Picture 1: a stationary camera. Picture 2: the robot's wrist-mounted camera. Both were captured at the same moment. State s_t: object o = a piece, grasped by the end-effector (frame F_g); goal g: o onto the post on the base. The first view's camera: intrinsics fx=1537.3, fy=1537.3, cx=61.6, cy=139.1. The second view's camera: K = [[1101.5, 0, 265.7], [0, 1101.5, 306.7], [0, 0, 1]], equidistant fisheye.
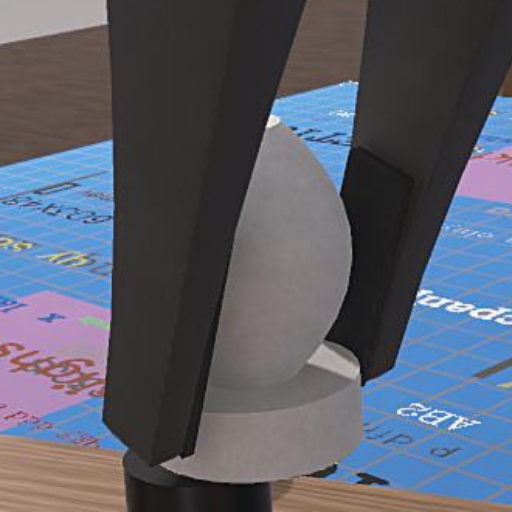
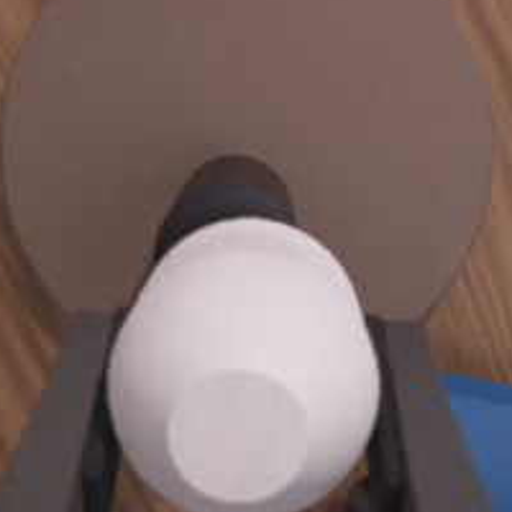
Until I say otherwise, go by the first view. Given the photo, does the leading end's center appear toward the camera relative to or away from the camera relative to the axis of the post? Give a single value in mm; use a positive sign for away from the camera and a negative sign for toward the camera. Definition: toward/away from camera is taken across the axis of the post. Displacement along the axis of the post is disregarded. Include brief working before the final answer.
Leading end at (252, 436), post at (195, 456)
Gap along the axis ≈ 4.3 mm
Pushed straight on, it lands at (254, 467)
Its miss has a component of 13.8 px toward the camera
Scale that way ≈ 3.08 px/mm
Offset = 13.8 / 3.08 = 4.5 mm
Final answer: -4.5
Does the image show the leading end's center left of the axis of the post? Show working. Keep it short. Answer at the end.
Leading end at (252, 436), post at (195, 456)
Gap along the axis ≈ 4.3 mm
Pushed straight on, it lands at (254, 467)
Its miss has a component of 58.6 px right
Scale that way ≈ 7.54 px/mm
Offset = 58.6 / 7.54 = 7.8 mm
Final answer: No
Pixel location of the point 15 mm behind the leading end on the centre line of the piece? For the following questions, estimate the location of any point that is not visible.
(244, 327)
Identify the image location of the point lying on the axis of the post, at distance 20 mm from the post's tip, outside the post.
(184, 314)
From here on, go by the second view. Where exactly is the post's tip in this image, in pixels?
(228, 257)
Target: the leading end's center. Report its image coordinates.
(249, 328)
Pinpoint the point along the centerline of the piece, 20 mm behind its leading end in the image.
(244, 371)
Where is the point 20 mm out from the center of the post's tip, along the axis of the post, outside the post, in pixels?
(223, 288)
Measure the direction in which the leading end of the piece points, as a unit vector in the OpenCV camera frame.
[0.01, -0.22, 0.98]
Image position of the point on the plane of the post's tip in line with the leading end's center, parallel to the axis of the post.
(249, 321)
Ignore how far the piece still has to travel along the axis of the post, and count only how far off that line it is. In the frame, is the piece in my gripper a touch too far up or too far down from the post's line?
down
